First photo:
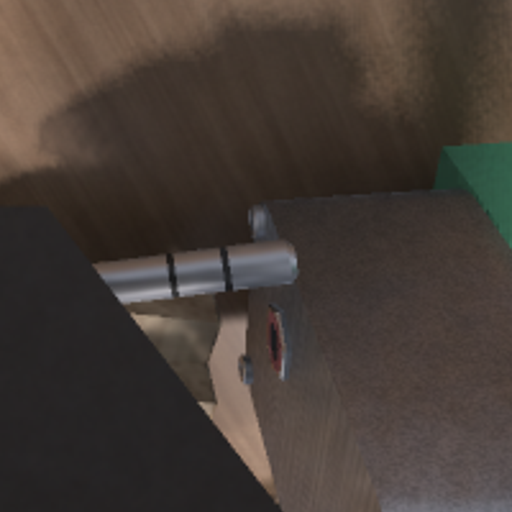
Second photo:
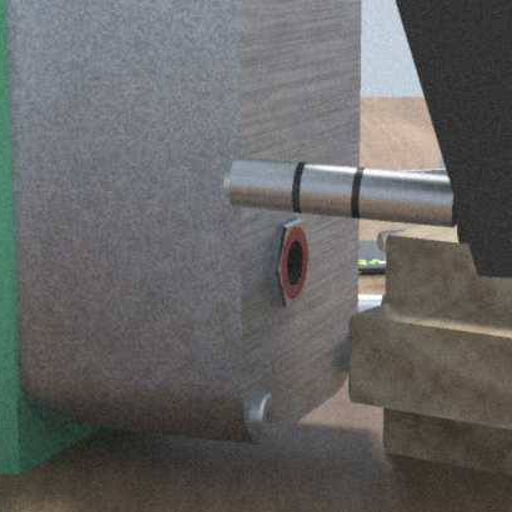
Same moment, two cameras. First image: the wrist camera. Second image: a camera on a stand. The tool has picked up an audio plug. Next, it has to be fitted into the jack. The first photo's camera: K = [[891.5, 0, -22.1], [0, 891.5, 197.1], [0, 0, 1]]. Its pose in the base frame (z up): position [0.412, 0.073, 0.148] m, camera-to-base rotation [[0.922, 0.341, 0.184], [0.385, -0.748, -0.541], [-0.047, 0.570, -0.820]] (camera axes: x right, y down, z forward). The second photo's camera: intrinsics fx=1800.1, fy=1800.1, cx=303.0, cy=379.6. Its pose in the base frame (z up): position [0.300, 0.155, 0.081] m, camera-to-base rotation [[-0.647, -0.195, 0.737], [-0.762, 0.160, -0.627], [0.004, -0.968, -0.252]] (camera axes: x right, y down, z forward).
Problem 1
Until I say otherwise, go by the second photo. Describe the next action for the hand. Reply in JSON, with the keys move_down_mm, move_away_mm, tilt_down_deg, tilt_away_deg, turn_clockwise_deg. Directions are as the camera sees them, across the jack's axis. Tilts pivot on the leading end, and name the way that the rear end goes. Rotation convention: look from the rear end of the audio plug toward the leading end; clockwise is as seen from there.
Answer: {"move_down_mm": 10.4, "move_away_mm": 34.3, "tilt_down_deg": -2, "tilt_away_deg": -8, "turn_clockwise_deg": 0}
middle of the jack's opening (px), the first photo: [274, 341]
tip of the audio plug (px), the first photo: [294, 260]
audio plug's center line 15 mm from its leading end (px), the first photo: [186, 273]
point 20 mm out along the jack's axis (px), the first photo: [159, 347]
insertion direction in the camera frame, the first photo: [0.99, -0.07, -0.10]
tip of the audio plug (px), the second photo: [228, 181]
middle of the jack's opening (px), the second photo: [294, 262]
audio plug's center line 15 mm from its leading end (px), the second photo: [344, 191]
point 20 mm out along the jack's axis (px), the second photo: [426, 272]
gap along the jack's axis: 3.0 mm
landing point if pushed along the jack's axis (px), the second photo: [206, 179]
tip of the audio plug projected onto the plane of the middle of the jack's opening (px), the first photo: [316, 258]
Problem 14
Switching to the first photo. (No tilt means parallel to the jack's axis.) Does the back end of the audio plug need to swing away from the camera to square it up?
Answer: No
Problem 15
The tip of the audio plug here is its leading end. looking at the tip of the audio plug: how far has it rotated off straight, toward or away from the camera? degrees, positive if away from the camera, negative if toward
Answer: -8°
